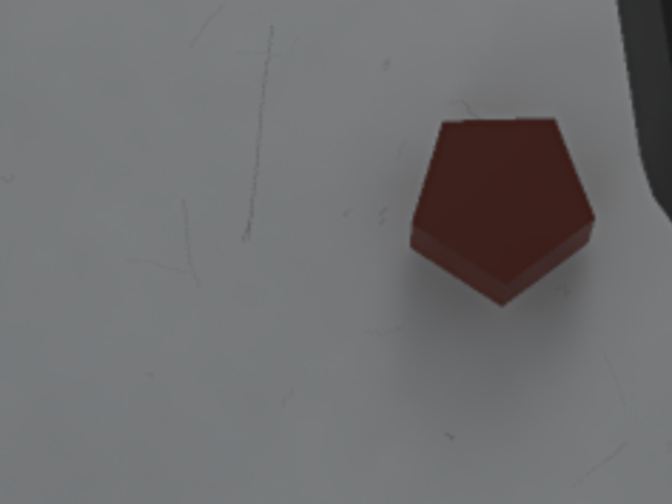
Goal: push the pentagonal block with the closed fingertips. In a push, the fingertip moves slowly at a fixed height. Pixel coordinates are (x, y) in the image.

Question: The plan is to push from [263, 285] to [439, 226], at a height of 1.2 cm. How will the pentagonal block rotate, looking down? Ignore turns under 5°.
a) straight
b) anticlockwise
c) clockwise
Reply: a
